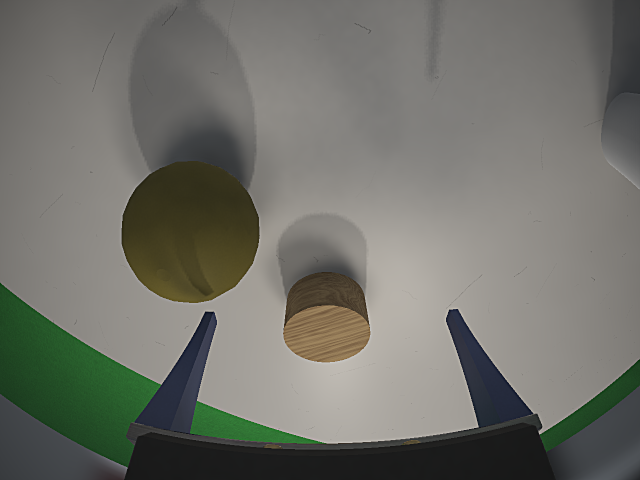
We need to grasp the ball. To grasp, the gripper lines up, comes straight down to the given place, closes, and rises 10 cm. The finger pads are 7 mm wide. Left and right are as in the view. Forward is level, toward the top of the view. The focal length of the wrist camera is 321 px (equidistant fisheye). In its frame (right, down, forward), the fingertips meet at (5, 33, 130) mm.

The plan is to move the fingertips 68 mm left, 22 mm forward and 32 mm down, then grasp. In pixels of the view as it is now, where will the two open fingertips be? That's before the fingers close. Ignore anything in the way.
(108, 234) and (293, 232)

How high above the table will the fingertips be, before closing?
34 mm

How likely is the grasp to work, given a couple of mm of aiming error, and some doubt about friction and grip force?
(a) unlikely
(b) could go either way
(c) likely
c

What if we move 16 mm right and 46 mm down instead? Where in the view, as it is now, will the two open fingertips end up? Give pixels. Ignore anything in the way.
(265, 255) and (447, 254)

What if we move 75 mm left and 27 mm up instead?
(58, 342) and (265, 370)

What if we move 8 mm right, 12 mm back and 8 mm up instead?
(234, 351) and (461, 345)

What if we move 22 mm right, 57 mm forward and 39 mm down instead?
(267, 155) and (485, 161)
